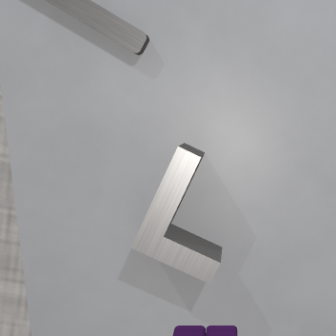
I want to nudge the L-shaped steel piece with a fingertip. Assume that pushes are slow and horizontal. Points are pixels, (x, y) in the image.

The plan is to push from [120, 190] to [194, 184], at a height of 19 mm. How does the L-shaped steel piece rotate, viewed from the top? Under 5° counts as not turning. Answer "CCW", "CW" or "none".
CW
